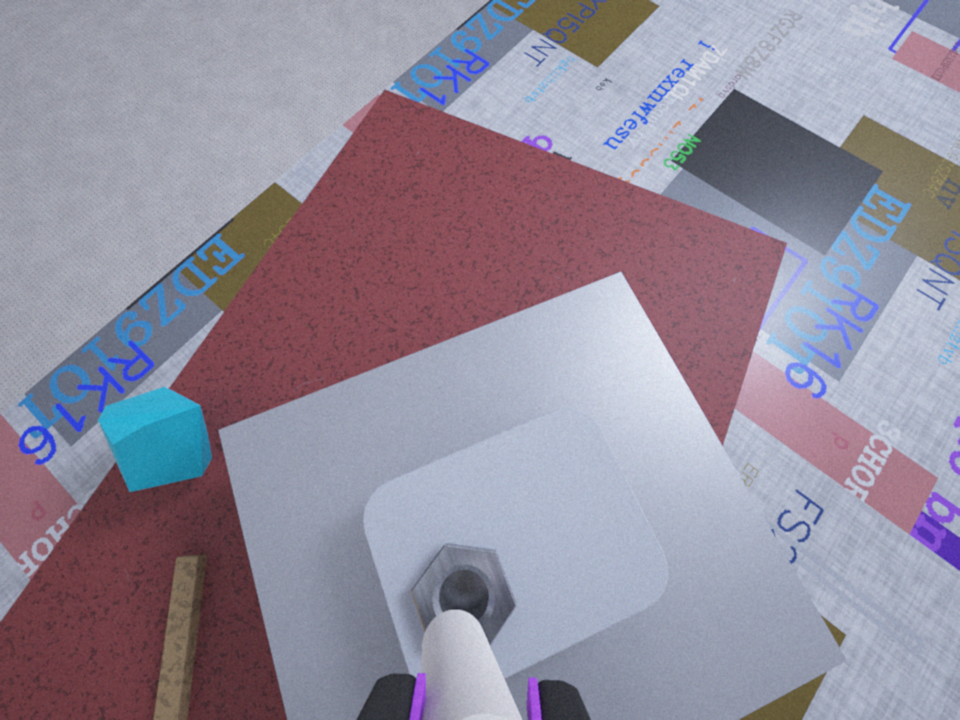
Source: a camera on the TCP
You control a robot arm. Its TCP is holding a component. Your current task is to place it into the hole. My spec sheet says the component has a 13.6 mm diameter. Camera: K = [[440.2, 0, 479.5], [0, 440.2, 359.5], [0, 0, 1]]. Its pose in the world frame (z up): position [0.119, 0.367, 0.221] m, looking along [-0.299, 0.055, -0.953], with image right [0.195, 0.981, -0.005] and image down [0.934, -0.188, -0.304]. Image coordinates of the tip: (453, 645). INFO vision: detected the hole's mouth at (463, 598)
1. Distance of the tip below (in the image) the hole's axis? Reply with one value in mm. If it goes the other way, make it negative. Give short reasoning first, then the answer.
Tip at (453, 645), hole at (463, 598)
Gap along the axis ≈ 26.9 mm
Pushed straight in, it lands at (459, 614)
Its miss has a component of 16.1 px toward the bottom of the picture
Scale that way ≈ 4.09 px/mm
Offset = 16.1 / 4.09 = 3.9 mm
So: 3.9
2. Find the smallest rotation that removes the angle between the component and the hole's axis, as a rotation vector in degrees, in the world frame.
[7, -2, 0]
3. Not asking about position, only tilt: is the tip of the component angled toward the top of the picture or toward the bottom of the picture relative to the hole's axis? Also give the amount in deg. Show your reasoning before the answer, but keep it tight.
Tip at (453, 645)
30 mm back along its center line: (466, 708)
If it were straight, that would be at (441, 707)
The difference has a component of 1.2 px toward the bottom of the picture
At about 7.93 px/mm, that's 1.2 / 7.93 = 0.2 mm
Its rear end leans asin(0.2 / 30) = 0° that way
So: 0 degrees
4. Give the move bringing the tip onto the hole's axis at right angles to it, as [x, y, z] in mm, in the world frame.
[-3.7, 1.7, 0.0]
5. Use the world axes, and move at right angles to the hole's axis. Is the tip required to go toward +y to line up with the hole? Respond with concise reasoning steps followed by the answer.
Move to the right ≈ 1.0 mm, along [0.20, 0.98, 0.00]
Move toward the bottom of the picture ≈ -4.0 mm, along [0.98, -0.20, 0.00]
y: 1.0 × 0.98 + -4.0 × -0.2 = 1.8 mm
So: yes
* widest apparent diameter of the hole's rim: 56 px
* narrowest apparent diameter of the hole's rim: 50 px
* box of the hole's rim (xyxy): [438, 570, 488, 626]
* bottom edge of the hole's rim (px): (463, 626)
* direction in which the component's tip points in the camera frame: [-0.12, 0.30, 0.95]
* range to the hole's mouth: 13.8 cm
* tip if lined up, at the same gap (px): (458, 624)
